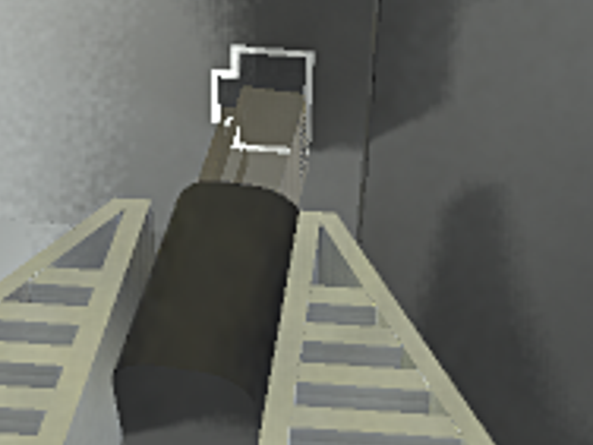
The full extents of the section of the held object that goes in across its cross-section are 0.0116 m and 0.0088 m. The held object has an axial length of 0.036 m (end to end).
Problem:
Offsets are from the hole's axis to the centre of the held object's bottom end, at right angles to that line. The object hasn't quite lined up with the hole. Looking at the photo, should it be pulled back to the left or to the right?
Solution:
It should be pulled back to the left.
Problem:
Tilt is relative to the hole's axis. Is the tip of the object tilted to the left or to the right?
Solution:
The tip is tilted to the right.
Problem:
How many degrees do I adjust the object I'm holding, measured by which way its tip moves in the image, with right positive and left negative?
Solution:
-4.0°
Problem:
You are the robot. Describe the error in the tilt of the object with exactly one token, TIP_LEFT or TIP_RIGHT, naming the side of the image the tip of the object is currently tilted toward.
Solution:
TIP_RIGHT
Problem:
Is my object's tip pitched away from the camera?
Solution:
No.
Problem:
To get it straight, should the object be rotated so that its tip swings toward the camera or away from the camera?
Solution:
Away from the camera
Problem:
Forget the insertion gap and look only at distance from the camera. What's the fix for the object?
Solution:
Move it toward the camera.
